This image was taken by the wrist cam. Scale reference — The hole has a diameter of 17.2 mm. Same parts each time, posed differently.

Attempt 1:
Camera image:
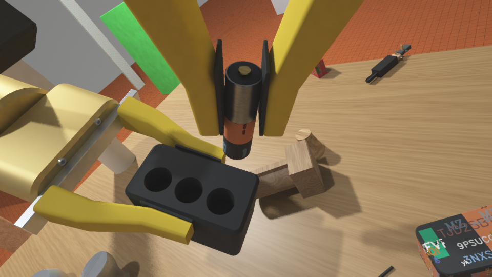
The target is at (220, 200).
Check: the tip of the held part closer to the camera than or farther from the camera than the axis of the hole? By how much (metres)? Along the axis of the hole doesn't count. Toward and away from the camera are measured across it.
farther, 0.0128 m
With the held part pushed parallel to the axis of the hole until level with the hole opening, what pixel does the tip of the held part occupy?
(235, 181)

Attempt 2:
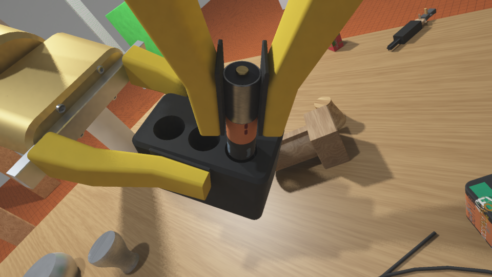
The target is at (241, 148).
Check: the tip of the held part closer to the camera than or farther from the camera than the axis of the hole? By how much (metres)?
0.0000 m
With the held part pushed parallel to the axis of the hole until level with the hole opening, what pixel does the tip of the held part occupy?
(241, 148)

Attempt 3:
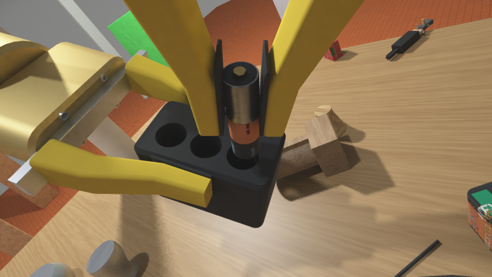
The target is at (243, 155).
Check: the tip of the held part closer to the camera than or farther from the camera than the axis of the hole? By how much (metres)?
farther, 0.0031 m
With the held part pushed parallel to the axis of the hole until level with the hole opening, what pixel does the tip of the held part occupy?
(246, 151)

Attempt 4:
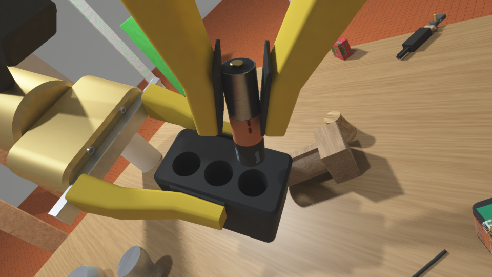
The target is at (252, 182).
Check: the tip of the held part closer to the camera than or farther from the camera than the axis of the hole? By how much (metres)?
farther, 0.0036 m
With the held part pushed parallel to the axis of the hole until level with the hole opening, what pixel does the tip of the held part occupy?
(252, 176)

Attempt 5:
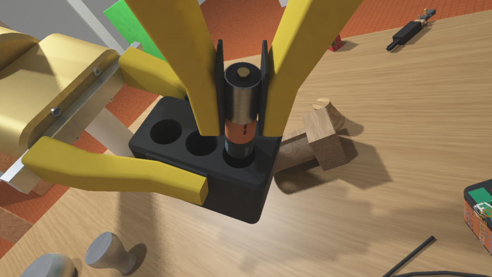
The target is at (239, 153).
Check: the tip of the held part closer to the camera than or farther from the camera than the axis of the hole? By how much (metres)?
farther, 0.0039 m
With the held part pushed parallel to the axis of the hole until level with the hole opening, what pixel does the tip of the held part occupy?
(239, 147)

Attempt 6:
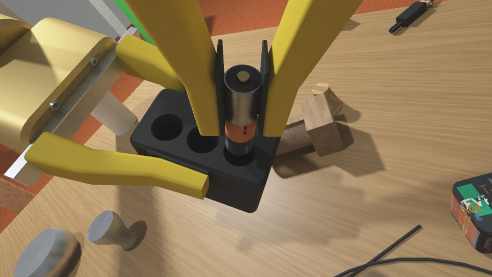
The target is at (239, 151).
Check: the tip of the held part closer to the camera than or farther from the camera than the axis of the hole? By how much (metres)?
farther, 0.0036 m
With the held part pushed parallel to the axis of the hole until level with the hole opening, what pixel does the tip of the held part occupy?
(239, 145)

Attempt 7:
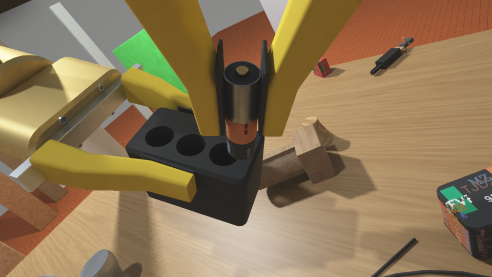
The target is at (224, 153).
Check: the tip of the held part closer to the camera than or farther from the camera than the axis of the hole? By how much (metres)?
closer, 0.0072 m
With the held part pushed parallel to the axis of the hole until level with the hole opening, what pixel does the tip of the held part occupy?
(241, 163)

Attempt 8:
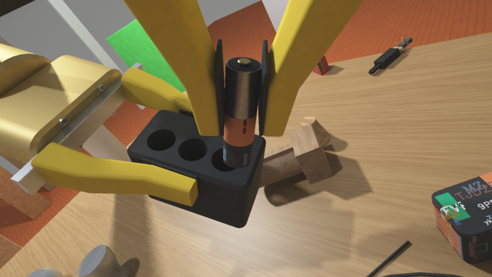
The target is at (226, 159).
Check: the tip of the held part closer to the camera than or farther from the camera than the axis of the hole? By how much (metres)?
closer, 0.0116 m
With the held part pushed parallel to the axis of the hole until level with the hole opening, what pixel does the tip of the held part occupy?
(236, 176)
